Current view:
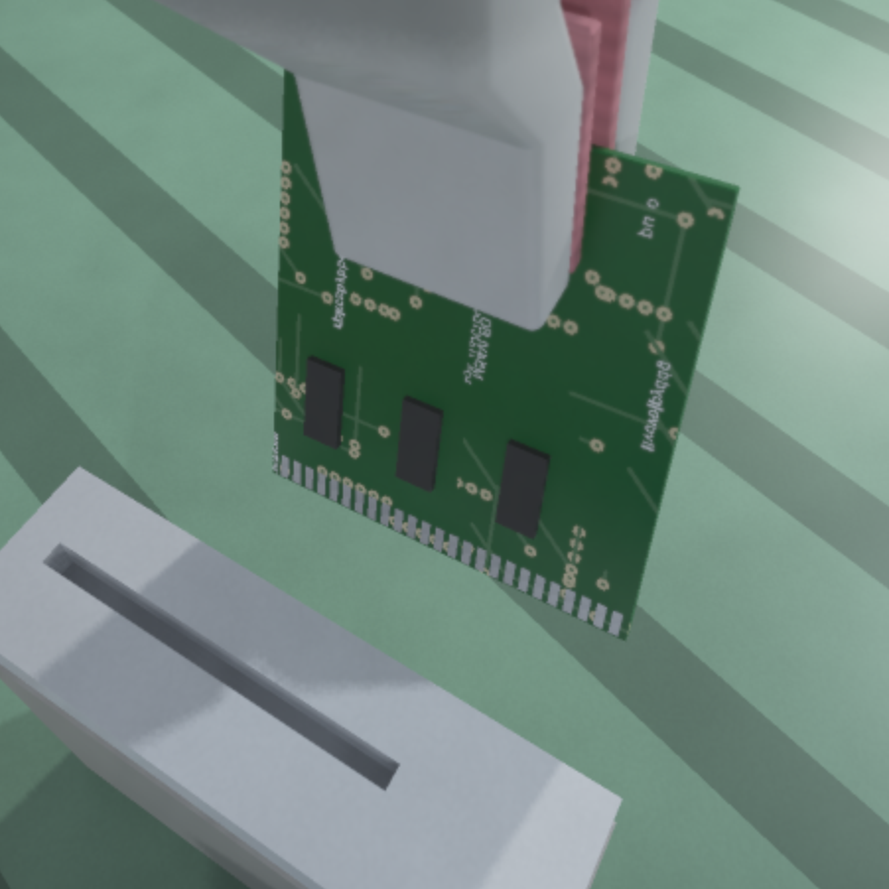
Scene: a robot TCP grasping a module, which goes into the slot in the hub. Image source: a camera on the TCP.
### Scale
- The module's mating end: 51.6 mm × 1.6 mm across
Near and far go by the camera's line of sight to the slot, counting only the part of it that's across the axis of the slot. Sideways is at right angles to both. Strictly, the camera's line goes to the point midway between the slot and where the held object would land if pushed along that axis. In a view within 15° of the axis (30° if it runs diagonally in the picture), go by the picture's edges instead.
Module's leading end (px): [438, 547]
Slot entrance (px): [209, 656]
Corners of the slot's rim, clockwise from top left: [59, 542], [400, 764], [385, 791], [41, 562]
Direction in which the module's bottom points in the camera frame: [-0.12, 0.90, 0.42]
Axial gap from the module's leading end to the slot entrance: 3 mm
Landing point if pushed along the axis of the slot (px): [439, 558]
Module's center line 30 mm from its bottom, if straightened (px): [433, 424]
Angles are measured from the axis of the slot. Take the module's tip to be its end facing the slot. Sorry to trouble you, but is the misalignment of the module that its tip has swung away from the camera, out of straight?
No
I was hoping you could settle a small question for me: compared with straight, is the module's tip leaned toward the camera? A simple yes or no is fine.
Yes
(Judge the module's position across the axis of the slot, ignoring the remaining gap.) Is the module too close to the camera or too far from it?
Too far
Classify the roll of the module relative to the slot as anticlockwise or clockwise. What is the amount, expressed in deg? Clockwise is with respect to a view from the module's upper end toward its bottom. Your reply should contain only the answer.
Anticlockwise, 1°
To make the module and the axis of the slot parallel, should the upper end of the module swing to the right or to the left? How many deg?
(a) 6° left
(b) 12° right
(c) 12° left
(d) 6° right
c
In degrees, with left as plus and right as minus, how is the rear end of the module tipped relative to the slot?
-12°
